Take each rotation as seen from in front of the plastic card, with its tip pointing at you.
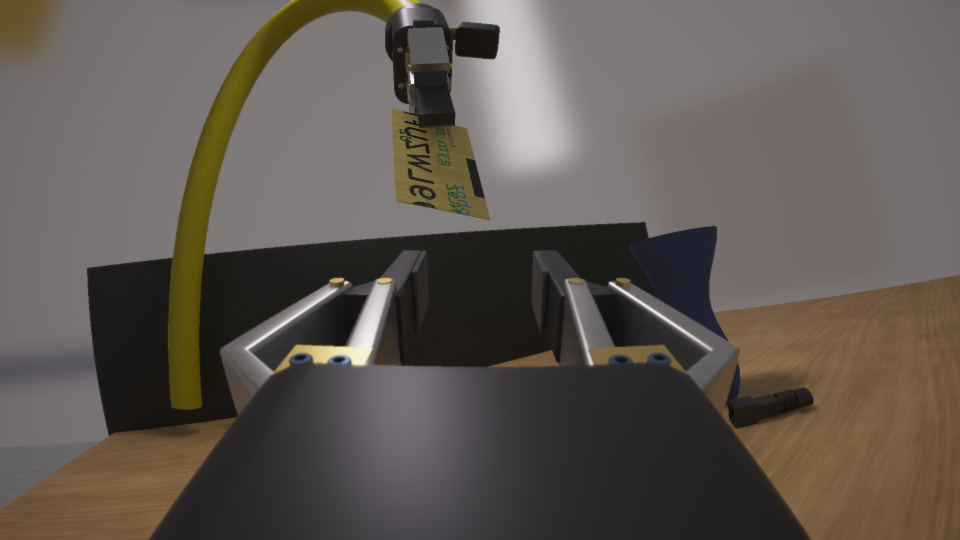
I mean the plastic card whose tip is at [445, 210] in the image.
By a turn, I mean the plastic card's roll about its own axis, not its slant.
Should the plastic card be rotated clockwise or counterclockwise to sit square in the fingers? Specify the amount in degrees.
counterclockwise, 22 degrees
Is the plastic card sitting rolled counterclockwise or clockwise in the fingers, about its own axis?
clockwise
